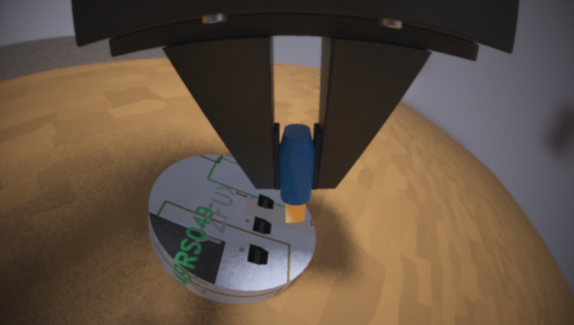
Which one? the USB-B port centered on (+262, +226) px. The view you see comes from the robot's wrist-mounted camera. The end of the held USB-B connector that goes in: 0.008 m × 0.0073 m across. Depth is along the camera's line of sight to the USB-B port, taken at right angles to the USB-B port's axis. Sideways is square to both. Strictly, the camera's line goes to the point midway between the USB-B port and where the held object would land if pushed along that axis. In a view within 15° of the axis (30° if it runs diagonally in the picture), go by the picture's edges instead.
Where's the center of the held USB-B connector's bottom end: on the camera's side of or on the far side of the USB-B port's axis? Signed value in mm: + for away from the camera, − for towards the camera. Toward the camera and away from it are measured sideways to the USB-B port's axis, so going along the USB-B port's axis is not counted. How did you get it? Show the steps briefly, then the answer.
Tip at [294, 215], USB-B port at [262, 226]
Gap along the axis ≈ 14.5 mm
Pushed straight in, it lands at [280, 236]
Its miss has a component of 0.0 px towards the camera
Scale that way ≈ 1.64 px/mm
Offset = 0.0 / 1.64 = 0.0 mm
Answer: 0.0
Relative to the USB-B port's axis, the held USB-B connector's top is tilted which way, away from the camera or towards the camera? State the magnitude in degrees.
towards, 10°
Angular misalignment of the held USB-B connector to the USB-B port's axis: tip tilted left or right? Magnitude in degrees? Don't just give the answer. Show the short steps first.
Tip at [294, 215]
30 mm back along its center line: [296, 150]
If it were straight, that would be at [332, 155]
The difference has a component of 33.7 px left
At about 3.09 px/mm, that's 33.7 / 3.09 = 10.9 mm
Its top leans asin(10.9 / 30) = 21° that way, so its tip points right
Answer: right, 21°
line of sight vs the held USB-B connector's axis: 43°
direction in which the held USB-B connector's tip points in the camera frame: [0.00, 0.82, 0.57]
